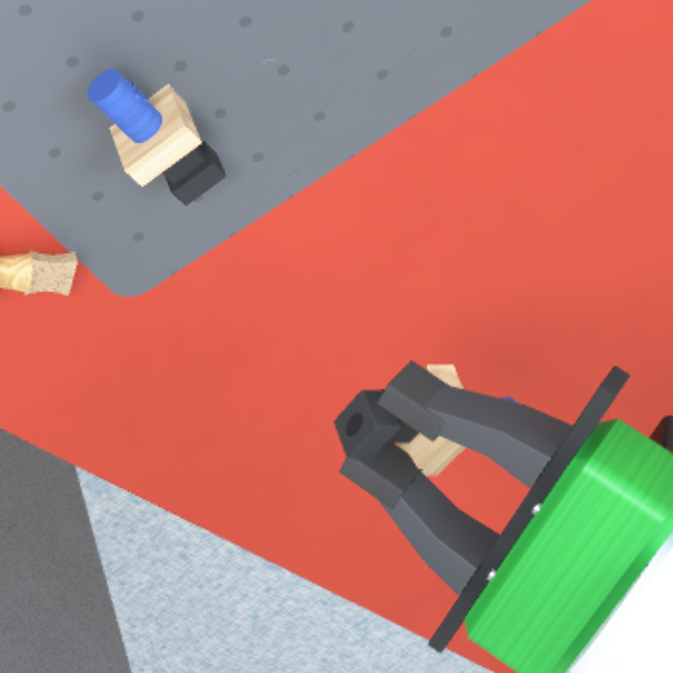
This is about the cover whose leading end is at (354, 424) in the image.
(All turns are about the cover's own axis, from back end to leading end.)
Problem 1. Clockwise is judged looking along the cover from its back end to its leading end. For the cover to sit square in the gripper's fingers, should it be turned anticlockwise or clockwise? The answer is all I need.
clockwise

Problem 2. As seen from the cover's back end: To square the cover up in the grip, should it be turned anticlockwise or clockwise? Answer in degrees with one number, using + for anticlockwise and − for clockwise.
-13

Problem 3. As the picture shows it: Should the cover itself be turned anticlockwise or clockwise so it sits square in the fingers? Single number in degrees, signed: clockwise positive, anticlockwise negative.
-13

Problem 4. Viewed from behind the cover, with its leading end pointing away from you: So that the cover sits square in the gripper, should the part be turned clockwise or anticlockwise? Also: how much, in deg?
13° clockwise
